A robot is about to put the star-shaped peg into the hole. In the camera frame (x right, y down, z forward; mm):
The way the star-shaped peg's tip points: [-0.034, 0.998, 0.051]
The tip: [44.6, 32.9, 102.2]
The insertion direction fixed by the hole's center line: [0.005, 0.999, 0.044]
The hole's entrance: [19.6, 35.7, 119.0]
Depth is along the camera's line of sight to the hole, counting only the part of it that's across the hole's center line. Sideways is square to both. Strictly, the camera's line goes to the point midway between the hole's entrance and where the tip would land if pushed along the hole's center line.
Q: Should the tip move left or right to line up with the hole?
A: left

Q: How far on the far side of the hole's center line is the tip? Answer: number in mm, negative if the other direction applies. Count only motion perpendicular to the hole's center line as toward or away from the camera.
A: -8.9

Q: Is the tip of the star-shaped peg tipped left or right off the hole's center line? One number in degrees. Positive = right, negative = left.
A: -2
